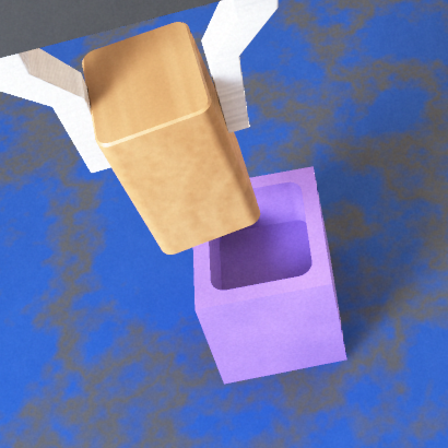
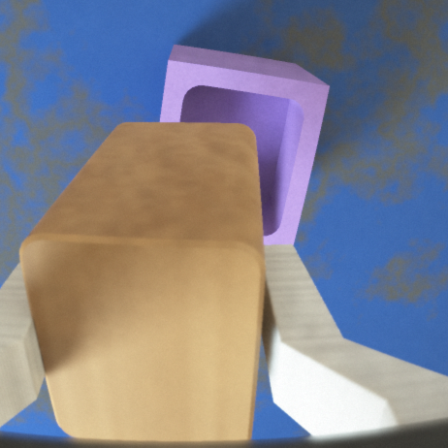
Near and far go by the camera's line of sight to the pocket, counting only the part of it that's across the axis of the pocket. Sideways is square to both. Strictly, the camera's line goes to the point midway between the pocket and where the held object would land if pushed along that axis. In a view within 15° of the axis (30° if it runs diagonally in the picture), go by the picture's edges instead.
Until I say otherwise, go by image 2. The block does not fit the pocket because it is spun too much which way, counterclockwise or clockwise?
counterclockwise

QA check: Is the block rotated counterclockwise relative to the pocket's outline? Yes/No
Yes

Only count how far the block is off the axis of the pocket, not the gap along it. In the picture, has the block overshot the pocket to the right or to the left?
It has overshot to the left.

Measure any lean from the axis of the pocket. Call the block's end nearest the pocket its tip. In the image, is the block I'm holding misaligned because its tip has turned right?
Yes

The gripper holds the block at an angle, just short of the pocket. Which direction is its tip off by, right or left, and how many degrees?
Right, 6 degrees
